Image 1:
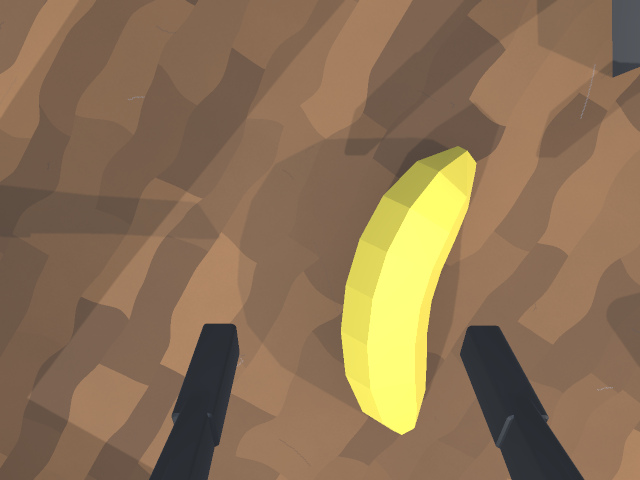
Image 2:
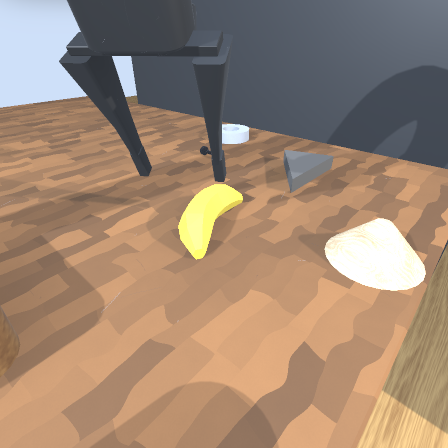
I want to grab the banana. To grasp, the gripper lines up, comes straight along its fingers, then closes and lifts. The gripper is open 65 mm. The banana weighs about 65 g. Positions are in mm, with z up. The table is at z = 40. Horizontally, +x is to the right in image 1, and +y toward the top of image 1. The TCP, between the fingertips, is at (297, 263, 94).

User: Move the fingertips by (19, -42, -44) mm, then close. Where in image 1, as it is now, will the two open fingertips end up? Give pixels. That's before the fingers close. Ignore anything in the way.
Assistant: (308, 397) and (465, 398)

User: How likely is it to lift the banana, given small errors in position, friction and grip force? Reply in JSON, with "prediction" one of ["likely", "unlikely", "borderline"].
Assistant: {"prediction": "borderline"}

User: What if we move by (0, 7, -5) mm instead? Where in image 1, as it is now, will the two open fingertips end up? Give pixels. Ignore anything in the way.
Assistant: (241, 310) and (457, 312)

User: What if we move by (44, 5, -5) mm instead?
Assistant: (387, 315) and (603, 317)

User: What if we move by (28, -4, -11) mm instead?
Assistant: (333, 337) and (537, 339)

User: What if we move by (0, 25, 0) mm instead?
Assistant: (236, 254) and (466, 256)
